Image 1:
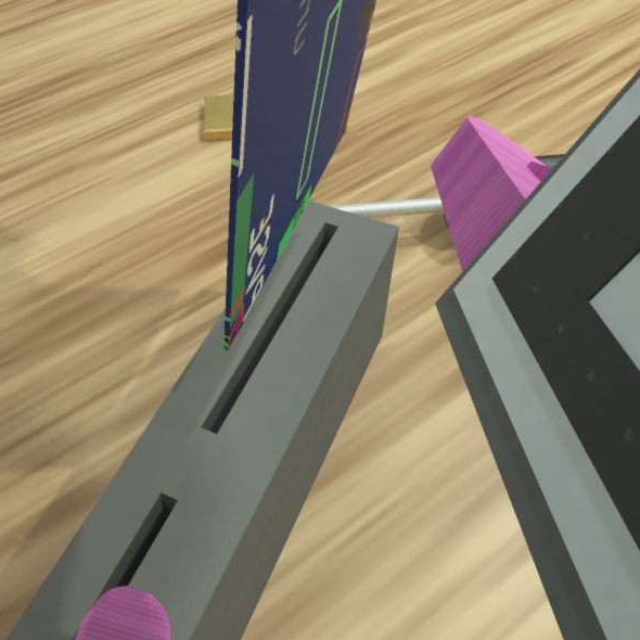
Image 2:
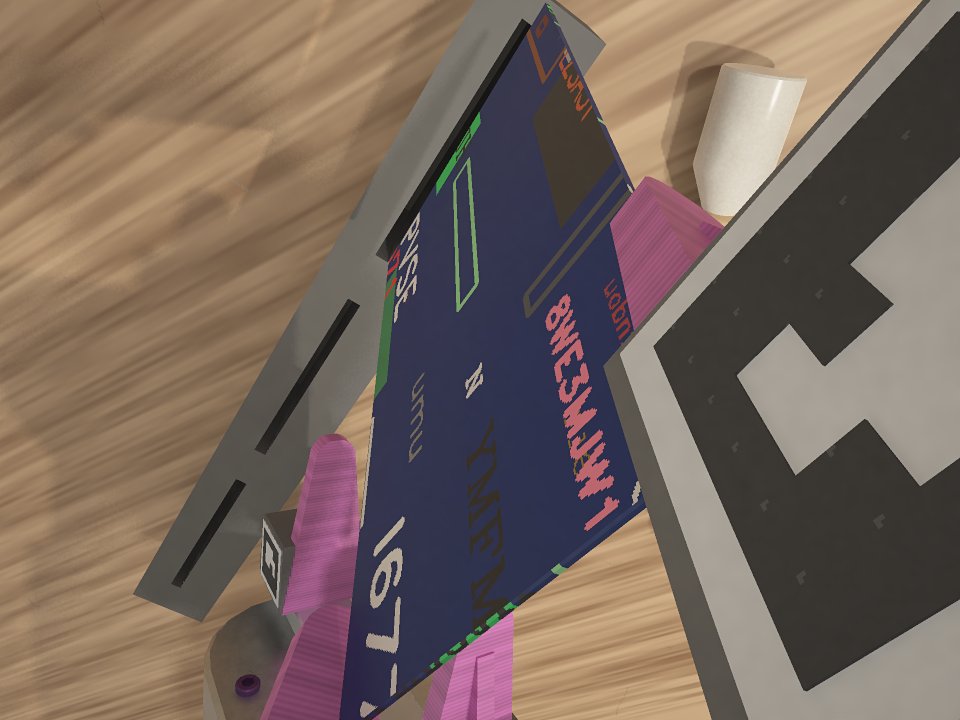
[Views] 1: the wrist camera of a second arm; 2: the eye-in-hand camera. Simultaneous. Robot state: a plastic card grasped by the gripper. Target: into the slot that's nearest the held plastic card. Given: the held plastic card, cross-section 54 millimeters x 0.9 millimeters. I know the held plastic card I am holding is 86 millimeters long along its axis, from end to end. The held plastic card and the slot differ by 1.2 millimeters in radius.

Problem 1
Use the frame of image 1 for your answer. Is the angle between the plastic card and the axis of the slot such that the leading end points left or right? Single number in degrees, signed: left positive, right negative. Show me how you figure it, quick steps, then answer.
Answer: Leading end at (290, 230)
30 mm back along its center line: (312, 103)
If it were straight, that would be at (287, 80)
The difference has a component of 23.6 px right
At about 6.94 px/mm, that's 23.6 / 6.94 = 3.4 mm
Its tail end leans asin(3.4 / 30) = 7° that way, so its leading end points left
Answer: 7

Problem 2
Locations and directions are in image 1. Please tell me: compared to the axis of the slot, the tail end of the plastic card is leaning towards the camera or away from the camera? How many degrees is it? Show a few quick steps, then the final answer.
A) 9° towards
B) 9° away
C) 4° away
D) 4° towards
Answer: If it were straight, the plastic card would be seen about 46° from end-on
It's seen about 37° from end-on
Its tail end leans 46 - 37 = 9° towards the camera, so its leading end points away from the camera
Answer: A

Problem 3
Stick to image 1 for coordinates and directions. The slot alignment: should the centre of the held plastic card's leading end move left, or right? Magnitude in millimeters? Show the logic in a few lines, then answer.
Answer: Leading end at (290, 230), slot at (277, 315)
Gap along the axis ≈ 17.8 mm
Pushed straight in, it lands at (291, 293)
Its miss has a component of 14.8 px right
Scale that way ≈ 5.0 px/mm
Offset = 14.8 / 5.0 = 3.0 mm
Answer: left, 3.0 mm

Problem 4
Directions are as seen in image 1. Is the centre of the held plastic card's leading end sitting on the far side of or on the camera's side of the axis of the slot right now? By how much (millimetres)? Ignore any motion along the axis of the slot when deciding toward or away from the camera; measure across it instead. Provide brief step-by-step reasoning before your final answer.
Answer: Image 1: leading end at (290, 230), slot at (277, 315)
Image 2: leading end at (458, 150), slot at (448, 153)
Let g be the gap along the axis, d the offset away from image 1's camera, and s the offset to the right in image 1
s ≈ 3.0 mm
In image 1 it looks 15.4 mm out along the axis: 0.63 g + 0.78 d - 0.01 s = 15.4
In image 2 it looks -1.1 mm out along the axis: 0.26 g - 0.94 d - 0.23 s = -1.1
Solving: g = 17.8 mm, d = 5.4 mm
Answer: far side, 5.4 mm

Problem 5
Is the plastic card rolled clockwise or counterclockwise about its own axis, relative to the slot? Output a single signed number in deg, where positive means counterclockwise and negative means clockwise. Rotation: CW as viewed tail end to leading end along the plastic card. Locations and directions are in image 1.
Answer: 2
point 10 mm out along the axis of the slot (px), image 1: (275, 281)
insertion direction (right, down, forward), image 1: [0.02, 0.61, 0.79]
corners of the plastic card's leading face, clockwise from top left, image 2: (540, 10), (544, 13), (395, 257), (391, 255)
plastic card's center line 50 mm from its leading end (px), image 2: (466, 333)
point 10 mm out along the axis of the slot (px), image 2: (443, 166)
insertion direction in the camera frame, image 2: [0.05, -0.53, 0.85]
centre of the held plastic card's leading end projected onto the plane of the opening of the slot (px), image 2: (465, 127)
